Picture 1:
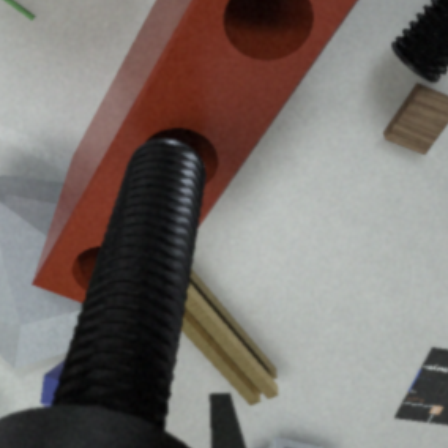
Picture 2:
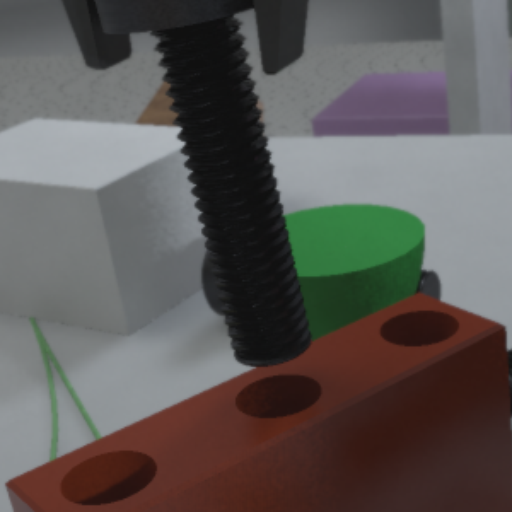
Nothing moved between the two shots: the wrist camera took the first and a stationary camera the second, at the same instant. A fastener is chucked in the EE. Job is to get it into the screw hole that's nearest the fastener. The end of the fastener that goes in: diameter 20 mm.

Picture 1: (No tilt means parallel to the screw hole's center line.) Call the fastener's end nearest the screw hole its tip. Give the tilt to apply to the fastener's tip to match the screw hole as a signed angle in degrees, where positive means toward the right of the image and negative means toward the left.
-4°

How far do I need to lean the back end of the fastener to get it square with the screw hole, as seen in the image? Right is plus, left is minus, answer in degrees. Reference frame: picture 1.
4°

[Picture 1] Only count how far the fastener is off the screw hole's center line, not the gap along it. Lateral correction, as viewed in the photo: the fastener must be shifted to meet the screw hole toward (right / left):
Right

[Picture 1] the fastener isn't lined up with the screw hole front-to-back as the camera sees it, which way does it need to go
back, away from the camera

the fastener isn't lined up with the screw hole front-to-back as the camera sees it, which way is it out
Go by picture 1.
forward, toward the camera
